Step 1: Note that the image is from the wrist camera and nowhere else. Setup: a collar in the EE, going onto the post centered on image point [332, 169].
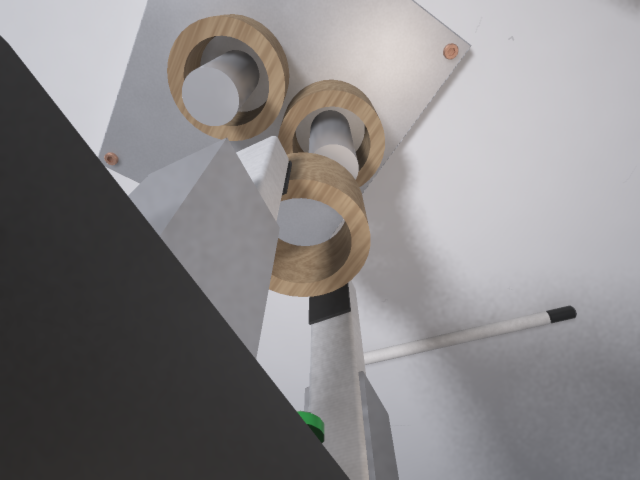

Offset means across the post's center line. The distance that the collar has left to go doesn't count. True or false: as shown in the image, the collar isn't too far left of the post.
False

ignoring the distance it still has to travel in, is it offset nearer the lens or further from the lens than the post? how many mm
further from the lens, 13.0 mm

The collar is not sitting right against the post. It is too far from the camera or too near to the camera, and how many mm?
Too far from the camera, by 13.0 mm.

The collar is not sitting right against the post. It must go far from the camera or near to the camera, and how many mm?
Near to the camera, by 13.0 mm.
